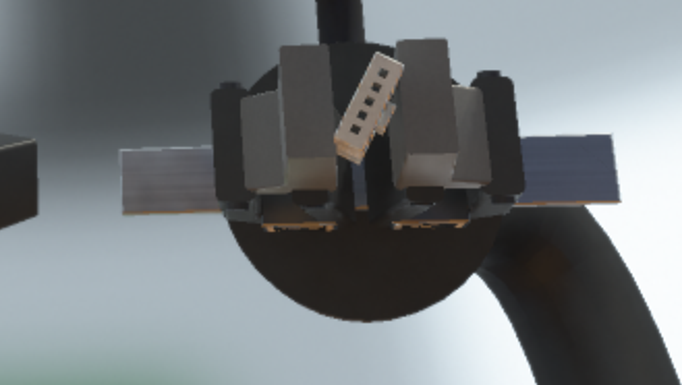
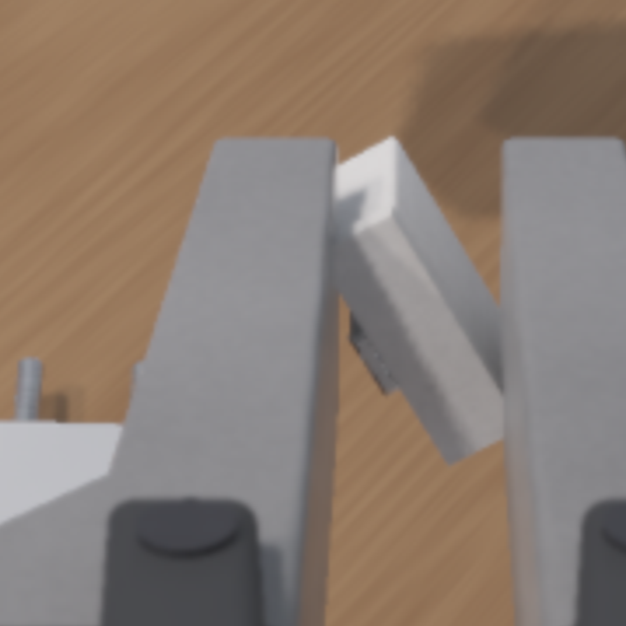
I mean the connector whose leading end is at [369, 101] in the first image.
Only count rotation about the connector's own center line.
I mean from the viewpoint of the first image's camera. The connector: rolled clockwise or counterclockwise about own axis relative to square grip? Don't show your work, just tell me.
Clockwise
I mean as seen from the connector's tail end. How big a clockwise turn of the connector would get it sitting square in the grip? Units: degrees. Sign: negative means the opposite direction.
30
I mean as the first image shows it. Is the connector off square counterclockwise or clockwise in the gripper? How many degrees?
Clockwise, 30°
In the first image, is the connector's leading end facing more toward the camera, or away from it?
Toward
